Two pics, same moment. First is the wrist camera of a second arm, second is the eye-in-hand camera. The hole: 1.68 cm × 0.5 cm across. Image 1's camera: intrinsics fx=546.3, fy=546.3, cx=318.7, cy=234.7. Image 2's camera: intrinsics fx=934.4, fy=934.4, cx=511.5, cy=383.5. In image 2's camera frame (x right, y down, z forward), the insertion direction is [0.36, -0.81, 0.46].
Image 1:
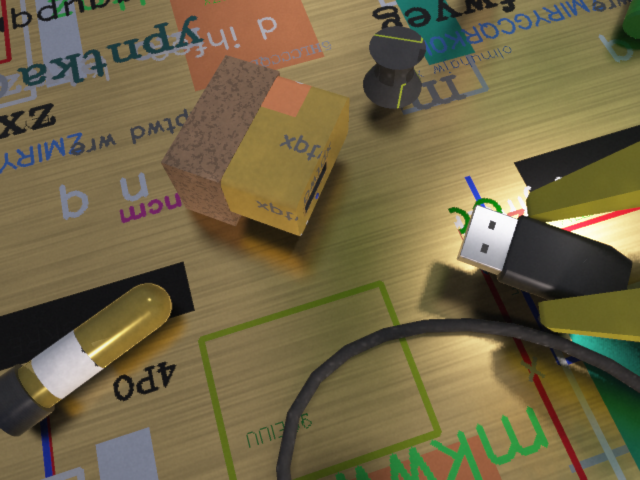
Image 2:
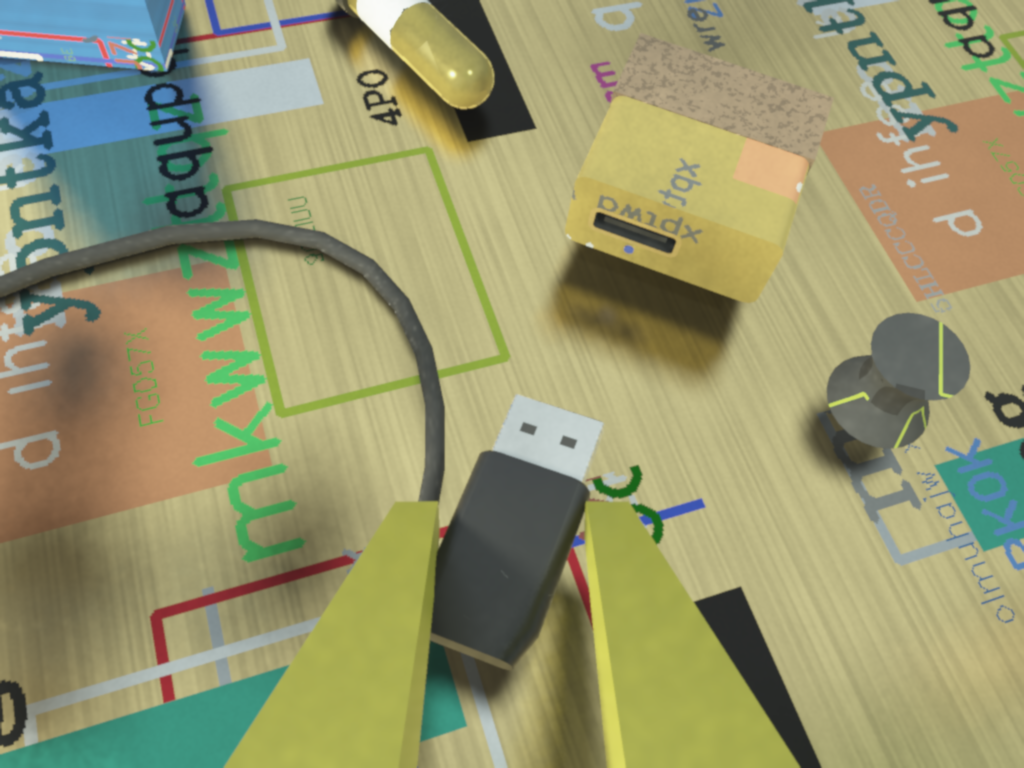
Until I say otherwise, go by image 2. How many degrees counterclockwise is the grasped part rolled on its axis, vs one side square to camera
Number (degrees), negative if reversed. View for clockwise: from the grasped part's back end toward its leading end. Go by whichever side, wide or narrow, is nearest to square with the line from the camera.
9
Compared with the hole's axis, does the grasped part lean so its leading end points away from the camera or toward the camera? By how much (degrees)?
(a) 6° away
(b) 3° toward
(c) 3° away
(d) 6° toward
b
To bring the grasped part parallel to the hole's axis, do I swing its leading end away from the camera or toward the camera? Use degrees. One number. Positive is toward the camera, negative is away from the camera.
-3
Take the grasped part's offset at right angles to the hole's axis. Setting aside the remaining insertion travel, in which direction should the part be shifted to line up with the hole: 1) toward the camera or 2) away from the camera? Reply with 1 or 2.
2
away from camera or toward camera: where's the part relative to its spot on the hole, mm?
toward camera, 3.6 mm
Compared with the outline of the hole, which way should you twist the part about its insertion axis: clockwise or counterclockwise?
Twist it clockwise.
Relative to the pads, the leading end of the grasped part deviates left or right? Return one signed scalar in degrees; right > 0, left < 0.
21
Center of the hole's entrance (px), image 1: (316, 187)
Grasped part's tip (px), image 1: (466, 232)
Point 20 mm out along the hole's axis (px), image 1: (379, 208)
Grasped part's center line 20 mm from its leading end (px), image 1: (537, 257)
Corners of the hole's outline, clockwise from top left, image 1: (326, 160), (326, 168), (305, 214), (304, 206)
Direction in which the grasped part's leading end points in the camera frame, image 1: [-0.93, -0.35, 0.13]
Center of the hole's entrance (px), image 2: (634, 232)
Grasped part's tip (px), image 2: (559, 412)
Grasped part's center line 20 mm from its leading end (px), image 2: (518, 516)
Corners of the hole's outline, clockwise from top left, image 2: (596, 210), (677, 239), (671, 254), (592, 226)
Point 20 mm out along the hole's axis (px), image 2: (602, 310)
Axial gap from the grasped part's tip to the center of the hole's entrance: 0.0451 m
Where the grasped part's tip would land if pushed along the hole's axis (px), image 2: (637, 221)
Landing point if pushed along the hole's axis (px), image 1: (315, 181)
